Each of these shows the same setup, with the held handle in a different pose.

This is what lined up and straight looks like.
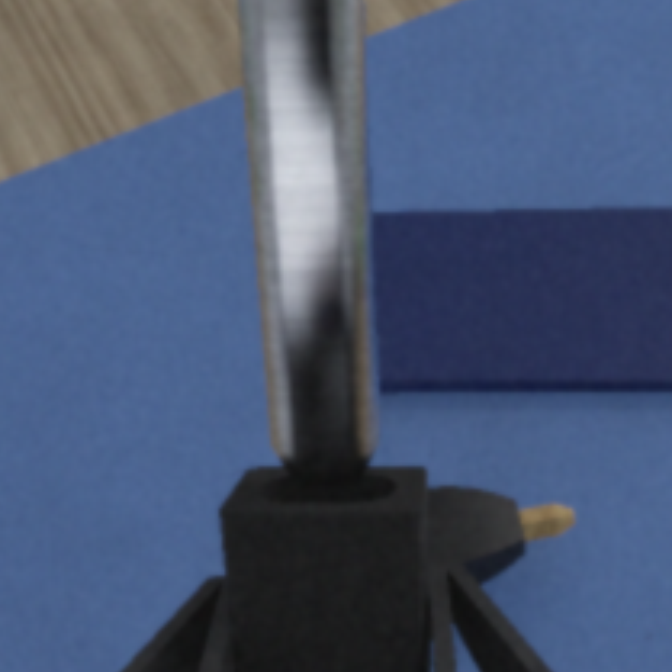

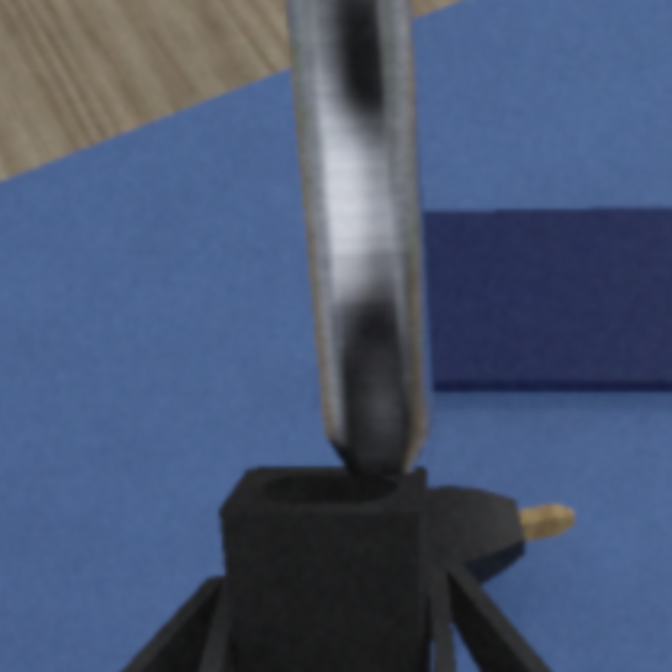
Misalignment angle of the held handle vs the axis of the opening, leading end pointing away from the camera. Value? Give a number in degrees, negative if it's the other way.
-1
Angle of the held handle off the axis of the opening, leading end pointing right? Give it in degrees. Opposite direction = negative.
2
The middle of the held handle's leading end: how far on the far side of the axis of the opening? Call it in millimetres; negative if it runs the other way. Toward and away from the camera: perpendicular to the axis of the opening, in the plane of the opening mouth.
-1
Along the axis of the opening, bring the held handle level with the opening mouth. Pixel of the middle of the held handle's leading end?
(382,488)

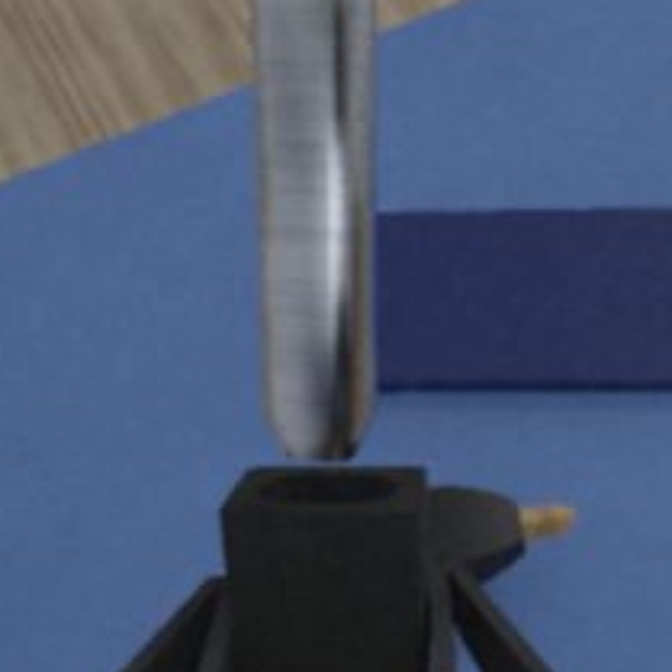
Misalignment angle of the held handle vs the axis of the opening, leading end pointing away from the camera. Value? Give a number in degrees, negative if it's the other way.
-3
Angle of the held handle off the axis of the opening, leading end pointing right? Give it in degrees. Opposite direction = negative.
-2
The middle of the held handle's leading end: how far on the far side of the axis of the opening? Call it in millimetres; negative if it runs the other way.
-3
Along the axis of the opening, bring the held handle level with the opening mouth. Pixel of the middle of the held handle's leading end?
(322,498)
